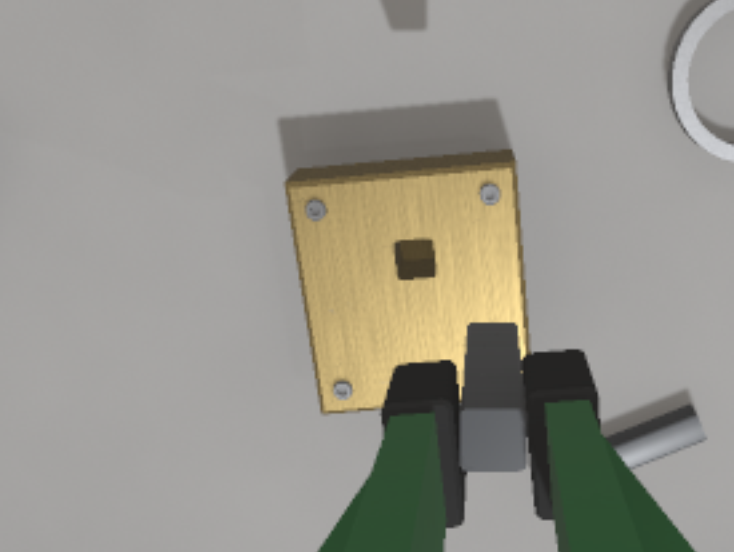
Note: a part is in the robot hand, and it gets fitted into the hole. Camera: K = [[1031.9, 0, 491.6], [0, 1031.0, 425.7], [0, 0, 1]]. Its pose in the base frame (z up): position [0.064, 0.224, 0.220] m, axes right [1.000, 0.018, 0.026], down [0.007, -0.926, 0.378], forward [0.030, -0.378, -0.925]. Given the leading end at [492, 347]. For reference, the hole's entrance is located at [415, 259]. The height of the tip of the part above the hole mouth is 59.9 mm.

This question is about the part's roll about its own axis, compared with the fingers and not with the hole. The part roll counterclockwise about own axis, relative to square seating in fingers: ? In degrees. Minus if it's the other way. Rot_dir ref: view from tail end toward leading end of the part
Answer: -5
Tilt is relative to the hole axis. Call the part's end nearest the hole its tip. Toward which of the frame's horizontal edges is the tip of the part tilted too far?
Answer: Toward the bottom edge
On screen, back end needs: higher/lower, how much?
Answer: Lower, 3°
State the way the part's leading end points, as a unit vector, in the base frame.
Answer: [0.02, -0.04, -1.00]
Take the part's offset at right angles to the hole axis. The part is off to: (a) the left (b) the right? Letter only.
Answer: b
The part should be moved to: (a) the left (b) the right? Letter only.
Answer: a
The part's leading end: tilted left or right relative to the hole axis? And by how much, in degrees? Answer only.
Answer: Right, 1°
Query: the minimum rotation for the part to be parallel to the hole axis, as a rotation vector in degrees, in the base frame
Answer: [2, 1, 0]
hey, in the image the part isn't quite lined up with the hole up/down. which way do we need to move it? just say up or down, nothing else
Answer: down
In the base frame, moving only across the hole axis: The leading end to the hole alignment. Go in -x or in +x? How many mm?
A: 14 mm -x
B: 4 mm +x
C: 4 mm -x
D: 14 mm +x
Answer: A
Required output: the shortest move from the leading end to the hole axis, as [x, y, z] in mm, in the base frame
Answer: [-13.6, -1.3, 0.0]
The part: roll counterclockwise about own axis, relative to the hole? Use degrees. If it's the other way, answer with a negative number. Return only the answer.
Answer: -5
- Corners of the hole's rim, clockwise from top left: [392, 241], [433, 237], [437, 277], [397, 280]
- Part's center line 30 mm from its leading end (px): [493, 416]
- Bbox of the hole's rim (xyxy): [392, 237, 437, 280]
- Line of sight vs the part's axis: 15°
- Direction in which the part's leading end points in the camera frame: [0.00, -0.34, 0.94]
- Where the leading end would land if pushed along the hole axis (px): [484, 253]
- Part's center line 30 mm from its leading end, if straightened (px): [499, 426]
